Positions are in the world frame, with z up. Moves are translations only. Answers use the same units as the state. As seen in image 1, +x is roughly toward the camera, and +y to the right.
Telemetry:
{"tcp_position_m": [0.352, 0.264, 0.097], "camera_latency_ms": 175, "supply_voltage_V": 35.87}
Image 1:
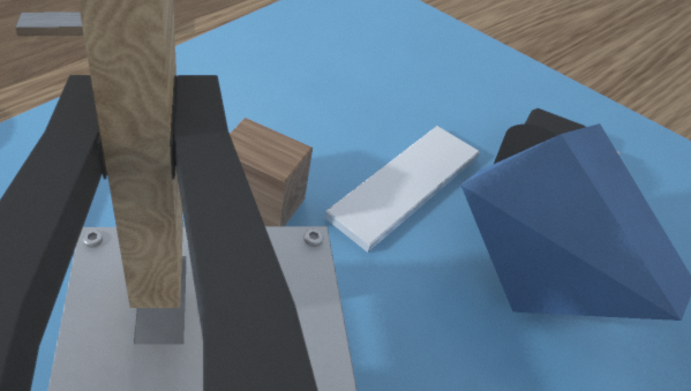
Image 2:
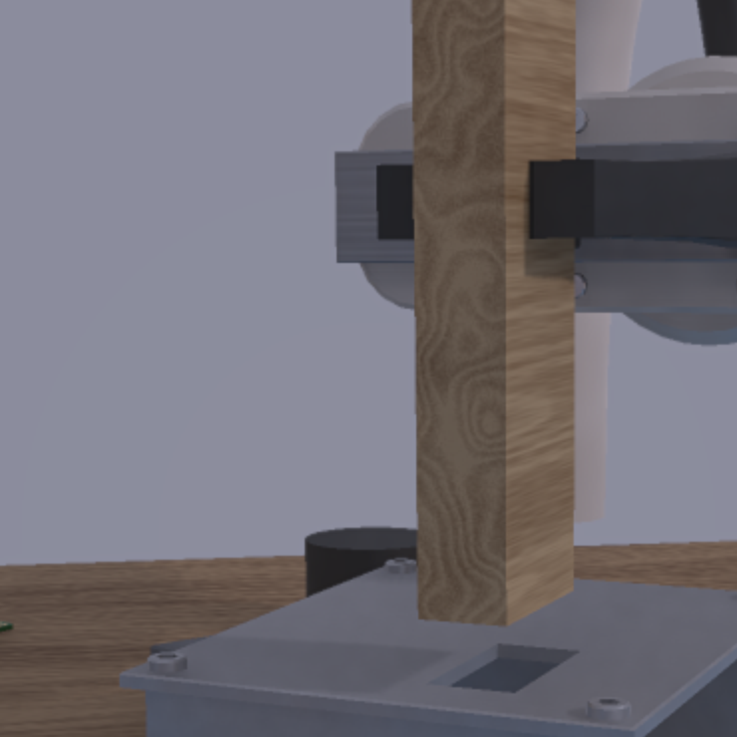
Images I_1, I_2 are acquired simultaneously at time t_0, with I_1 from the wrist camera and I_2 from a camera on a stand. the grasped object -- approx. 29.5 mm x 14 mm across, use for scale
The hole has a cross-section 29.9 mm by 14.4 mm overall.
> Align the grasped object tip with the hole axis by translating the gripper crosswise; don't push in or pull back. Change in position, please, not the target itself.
[0.005, 0.001, 0.000]

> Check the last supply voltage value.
35.87 V
